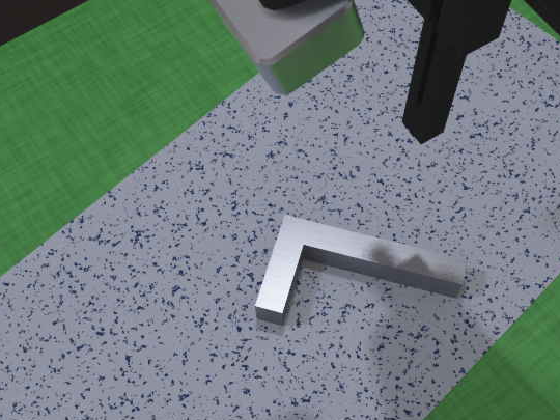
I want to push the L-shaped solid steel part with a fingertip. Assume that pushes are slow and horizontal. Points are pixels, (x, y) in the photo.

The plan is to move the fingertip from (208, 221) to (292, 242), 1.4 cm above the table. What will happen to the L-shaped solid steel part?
It slides along with almost no turn.
